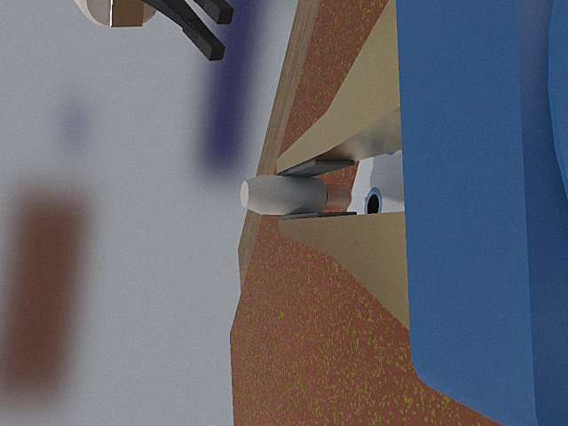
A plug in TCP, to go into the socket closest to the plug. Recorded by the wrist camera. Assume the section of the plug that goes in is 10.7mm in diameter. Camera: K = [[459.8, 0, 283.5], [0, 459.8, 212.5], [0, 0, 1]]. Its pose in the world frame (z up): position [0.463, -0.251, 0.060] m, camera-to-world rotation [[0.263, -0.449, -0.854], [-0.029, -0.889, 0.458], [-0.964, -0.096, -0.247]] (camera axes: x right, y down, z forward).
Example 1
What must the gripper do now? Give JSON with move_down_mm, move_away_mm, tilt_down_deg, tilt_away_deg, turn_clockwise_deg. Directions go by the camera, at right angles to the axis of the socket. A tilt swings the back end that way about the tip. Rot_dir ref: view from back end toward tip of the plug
{"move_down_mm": 2.8, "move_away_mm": -2.5, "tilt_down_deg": -4, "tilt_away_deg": 9, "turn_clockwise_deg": 0}
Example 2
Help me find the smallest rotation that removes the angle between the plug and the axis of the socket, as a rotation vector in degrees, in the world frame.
[-8, -6, 0]
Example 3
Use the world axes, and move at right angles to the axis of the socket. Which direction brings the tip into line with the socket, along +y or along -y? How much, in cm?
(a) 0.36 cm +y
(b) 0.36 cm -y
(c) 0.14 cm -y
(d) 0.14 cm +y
b
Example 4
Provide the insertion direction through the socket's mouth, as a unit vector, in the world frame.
[0.00, 0.00, -1.00]
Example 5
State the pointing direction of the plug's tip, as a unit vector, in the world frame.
[-0.10, 0.14, -0.99]
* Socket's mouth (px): [373, 207]
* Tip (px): [347, 197]
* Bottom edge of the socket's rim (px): [371, 220]
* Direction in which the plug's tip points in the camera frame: [0.92, 0.02, 0.39]
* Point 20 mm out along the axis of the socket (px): [328, 202]
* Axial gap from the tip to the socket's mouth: 1.10 cm
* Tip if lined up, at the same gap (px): [348, 204]
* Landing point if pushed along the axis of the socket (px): [371, 200]
